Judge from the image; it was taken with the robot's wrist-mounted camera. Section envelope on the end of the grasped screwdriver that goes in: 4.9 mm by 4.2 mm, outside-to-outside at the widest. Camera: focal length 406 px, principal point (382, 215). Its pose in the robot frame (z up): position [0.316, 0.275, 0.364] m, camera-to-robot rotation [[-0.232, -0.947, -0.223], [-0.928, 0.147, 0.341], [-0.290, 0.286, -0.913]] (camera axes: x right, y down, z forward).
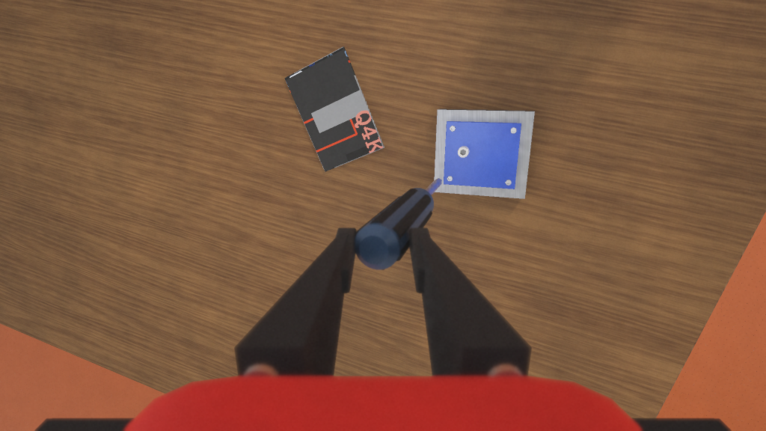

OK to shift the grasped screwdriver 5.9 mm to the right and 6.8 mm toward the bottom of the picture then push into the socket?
No. That move goes the wrong way. Swing the grasped screwdriver's rear end 2° toward the bottom of the picture, pivoting on its tip. Shift the grasped screwdriver 5.9 mm to the right and 6.8 mm toward the top of the picture. Then slide it straight in.

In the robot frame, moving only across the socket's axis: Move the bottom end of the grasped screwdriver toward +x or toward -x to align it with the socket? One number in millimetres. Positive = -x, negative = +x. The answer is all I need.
-5.2

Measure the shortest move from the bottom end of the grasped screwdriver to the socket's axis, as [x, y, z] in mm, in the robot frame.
[5.2, -7.3, 0.0]

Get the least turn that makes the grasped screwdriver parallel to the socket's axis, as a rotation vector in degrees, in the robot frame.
[-1, -2, 0]

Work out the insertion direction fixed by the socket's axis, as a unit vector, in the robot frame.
[0.00, 0.00, -1.00]

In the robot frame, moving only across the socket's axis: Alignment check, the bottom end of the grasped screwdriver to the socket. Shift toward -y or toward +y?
-y

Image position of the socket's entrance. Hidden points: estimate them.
(463, 152)

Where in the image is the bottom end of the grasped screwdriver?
(438, 181)

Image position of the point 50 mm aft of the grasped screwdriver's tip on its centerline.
(423, 197)

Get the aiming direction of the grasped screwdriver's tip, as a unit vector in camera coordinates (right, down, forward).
[0.29, -0.25, 0.93]

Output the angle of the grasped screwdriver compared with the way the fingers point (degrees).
17°

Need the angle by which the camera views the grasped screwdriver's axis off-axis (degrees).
13°

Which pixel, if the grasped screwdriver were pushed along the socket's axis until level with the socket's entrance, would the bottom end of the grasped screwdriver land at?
(455, 160)

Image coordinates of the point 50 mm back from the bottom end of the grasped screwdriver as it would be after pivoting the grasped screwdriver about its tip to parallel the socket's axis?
(422, 201)
